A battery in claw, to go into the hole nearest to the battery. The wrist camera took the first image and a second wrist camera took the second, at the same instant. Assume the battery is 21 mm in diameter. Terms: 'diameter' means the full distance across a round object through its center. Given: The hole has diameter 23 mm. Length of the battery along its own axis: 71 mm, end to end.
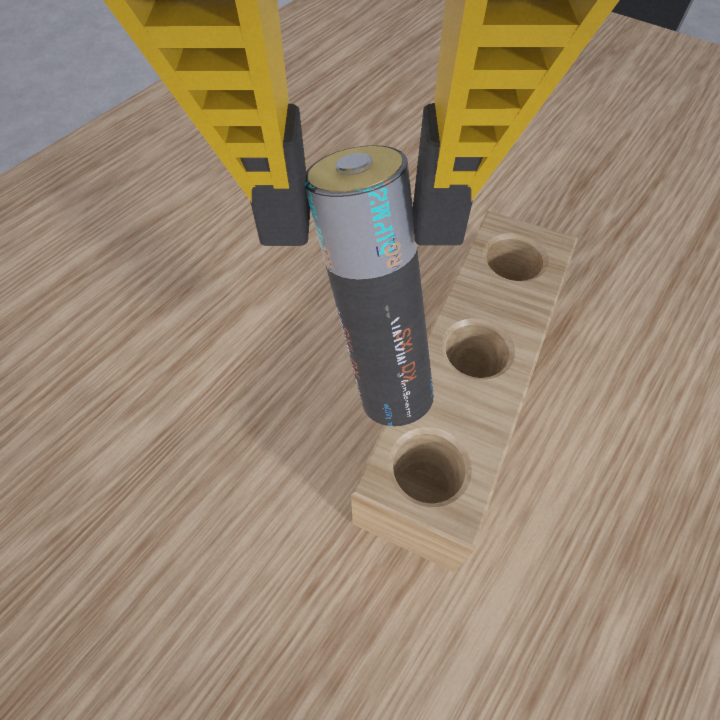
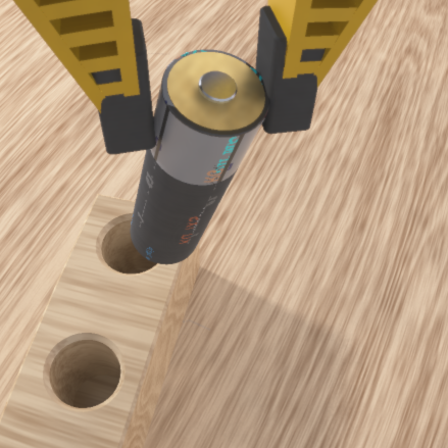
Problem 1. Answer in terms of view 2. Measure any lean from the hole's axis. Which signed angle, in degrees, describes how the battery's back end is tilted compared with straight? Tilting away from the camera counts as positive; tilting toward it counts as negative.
-13.7°

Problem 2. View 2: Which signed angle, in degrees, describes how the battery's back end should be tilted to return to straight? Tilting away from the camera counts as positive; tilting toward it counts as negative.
+13.7°

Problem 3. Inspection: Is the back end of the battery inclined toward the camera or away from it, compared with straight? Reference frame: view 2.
The back end is inclined 13.7° toward the camera.

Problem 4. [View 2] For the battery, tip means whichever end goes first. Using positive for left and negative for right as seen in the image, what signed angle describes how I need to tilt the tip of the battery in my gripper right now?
-9.6°

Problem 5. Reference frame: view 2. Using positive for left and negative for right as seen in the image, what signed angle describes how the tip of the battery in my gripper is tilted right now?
9.6°

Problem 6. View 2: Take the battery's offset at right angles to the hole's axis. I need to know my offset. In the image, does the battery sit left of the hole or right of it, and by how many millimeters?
Right of it, 11 mm

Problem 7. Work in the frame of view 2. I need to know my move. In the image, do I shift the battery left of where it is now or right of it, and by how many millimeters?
Left of it, 11 mm

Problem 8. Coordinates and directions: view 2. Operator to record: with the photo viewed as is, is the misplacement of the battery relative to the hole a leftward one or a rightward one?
Rightward

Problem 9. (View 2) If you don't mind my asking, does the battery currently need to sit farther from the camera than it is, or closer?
farther
